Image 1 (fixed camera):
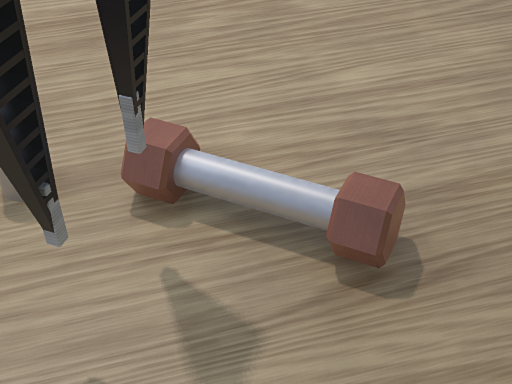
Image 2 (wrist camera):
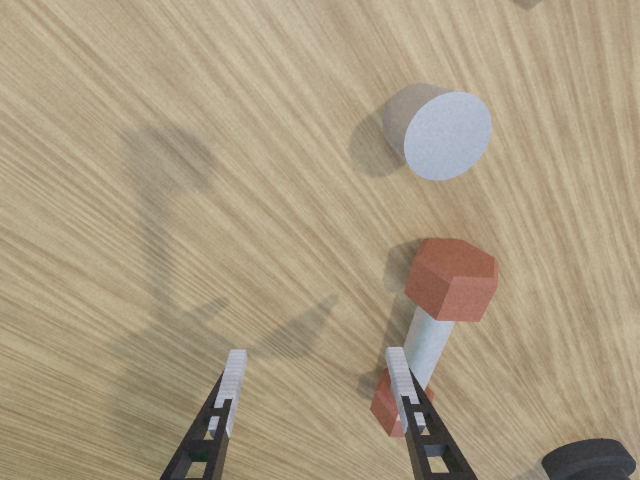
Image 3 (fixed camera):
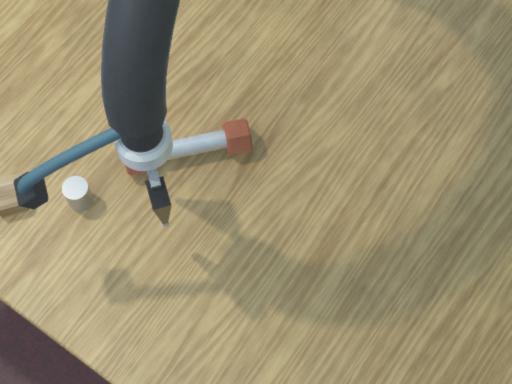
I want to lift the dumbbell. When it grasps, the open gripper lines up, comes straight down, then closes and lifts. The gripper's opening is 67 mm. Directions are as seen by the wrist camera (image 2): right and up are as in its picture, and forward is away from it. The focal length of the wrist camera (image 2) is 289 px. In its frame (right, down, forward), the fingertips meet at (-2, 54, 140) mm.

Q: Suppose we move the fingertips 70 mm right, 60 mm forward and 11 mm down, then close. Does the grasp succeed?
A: Yes

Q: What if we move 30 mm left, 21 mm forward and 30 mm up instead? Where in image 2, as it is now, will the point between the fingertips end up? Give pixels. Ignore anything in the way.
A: (263, 283)

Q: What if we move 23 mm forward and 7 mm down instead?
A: (317, 349)
